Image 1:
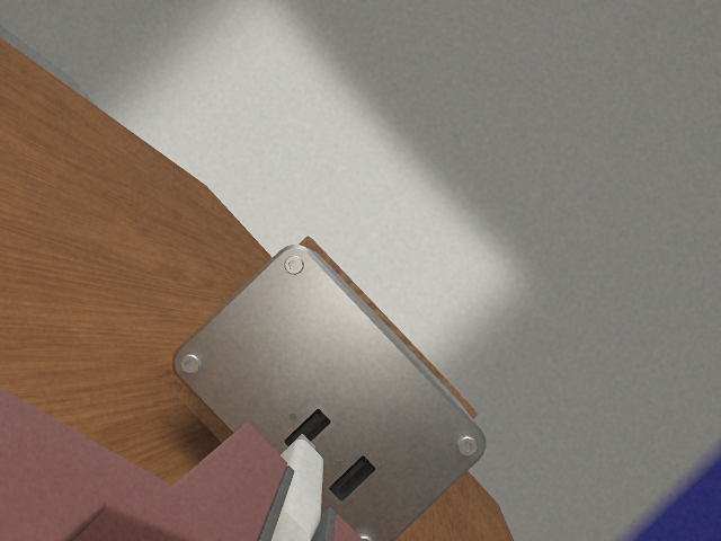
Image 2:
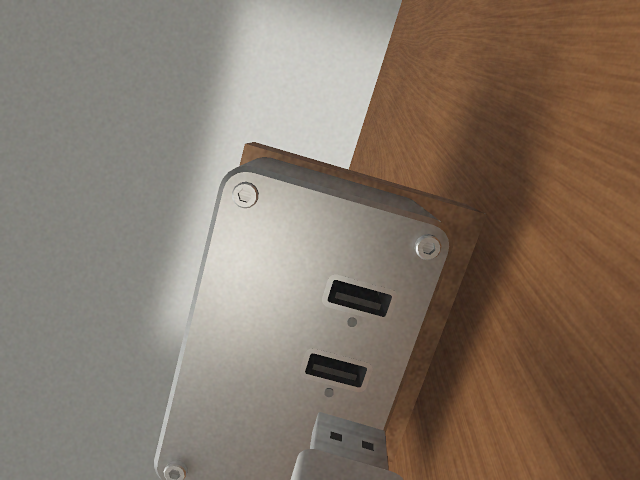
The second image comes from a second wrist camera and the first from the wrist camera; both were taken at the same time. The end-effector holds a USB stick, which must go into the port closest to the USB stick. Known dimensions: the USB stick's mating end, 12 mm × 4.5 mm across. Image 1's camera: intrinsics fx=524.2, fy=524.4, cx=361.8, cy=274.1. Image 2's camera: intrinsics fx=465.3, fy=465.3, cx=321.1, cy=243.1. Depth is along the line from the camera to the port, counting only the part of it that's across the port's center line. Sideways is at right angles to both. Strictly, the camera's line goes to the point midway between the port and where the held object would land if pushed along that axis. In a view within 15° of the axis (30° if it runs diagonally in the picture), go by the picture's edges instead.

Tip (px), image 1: (289, 459)
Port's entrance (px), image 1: (307, 431)
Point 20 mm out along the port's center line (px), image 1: (298, 458)
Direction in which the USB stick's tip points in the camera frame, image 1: [-0.06, 0.05, 1.00]
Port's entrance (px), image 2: (336, 370)
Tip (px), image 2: (348, 431)
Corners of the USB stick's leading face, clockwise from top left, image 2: (318, 410), (385, 430), (378, 452), (311, 432)
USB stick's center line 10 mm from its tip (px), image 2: (347, 471)
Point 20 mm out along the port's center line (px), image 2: (339, 429)
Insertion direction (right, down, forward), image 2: [0.00, -0.24, 0.97]
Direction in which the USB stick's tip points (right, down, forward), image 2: [0.07, -0.21, 0.97]
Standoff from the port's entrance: 19 mm
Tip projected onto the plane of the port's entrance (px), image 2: (343, 376)
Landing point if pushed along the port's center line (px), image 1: (299, 434)
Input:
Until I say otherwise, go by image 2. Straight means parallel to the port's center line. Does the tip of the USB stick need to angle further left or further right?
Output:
Further left
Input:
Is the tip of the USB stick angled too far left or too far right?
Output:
Too far right
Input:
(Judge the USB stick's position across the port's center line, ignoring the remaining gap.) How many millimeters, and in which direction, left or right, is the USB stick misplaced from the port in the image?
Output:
1 mm, right
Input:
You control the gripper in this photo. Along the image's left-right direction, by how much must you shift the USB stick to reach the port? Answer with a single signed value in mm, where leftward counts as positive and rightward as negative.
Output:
+1 mm
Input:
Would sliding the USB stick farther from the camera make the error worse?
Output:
Yes
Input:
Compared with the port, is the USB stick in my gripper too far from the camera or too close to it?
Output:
It's too far from the camera.
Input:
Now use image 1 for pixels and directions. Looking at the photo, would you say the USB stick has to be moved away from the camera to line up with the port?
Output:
No
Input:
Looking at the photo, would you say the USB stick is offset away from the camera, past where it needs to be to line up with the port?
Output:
Yes
